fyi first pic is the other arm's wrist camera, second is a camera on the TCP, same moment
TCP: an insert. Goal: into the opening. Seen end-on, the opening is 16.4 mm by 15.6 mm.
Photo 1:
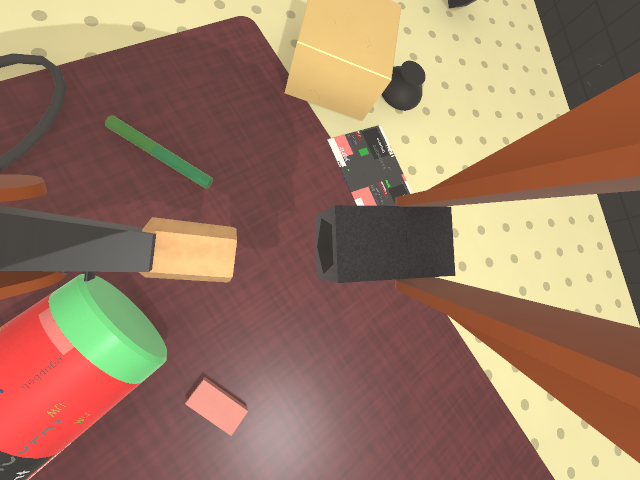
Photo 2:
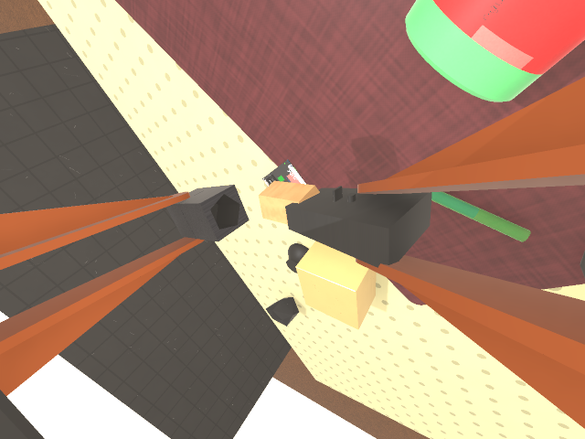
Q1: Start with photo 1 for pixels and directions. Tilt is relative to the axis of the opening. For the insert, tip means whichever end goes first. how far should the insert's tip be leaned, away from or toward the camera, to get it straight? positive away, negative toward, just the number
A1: -4°
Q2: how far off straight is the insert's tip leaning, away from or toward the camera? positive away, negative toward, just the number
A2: +4°
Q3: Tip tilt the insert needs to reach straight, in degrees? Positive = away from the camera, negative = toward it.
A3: -4°
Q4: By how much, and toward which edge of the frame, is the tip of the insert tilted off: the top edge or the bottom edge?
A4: 7° toward the bottom edge
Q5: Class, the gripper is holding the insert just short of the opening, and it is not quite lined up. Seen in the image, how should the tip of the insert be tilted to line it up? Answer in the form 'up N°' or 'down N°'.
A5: up 7°
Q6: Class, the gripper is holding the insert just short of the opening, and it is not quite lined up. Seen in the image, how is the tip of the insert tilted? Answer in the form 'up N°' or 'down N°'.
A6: down 7°
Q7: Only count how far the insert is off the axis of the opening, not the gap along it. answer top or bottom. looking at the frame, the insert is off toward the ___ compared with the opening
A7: bottom
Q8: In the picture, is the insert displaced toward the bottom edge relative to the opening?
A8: Yes
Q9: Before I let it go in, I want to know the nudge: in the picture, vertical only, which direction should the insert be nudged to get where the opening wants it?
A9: Up
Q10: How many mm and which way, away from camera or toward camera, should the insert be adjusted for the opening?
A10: 7 mm toward the camera.
